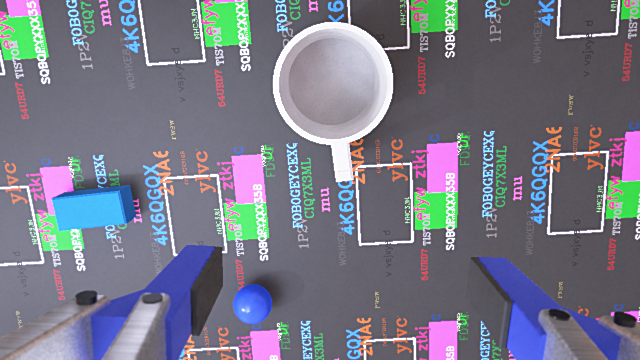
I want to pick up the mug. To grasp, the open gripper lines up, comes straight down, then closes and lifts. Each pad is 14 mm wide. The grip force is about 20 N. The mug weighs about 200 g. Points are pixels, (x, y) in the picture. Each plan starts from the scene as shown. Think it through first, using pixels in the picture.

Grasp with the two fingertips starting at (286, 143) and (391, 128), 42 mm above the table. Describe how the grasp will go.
Way in: clear.
The fingers overlap it by 45 mm from their tips.
Width at the pads: 27 mm
Once gripped, the pads press on it head-on.
Weight: about 200 g
Center of mass: (332, 92), 29 mm horizontally from the middle of where it's gripped
The pads can hold that.
Answer: It's held firmly, and lifts cleanly.

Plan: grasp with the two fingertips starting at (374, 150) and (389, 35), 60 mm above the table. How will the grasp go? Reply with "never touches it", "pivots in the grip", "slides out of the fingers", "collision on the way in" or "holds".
Way in: clear.
The fingers overlap it by 28 mm from their tips.
They meet a corner or a slope.
That's too steep for friction to hold.
Answer: slides out of the fingers
